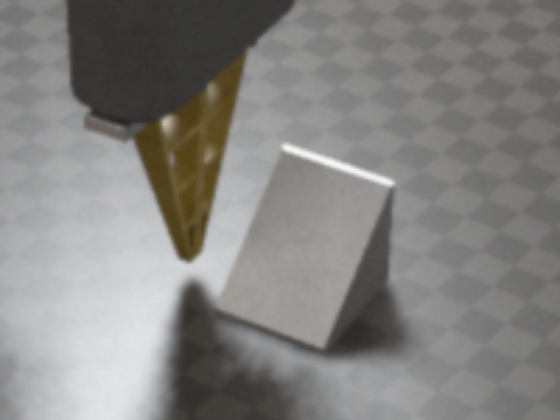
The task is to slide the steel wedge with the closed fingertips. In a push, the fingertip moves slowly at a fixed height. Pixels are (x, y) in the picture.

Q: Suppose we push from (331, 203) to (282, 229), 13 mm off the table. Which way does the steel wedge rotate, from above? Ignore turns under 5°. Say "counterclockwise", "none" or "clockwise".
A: counterclockwise
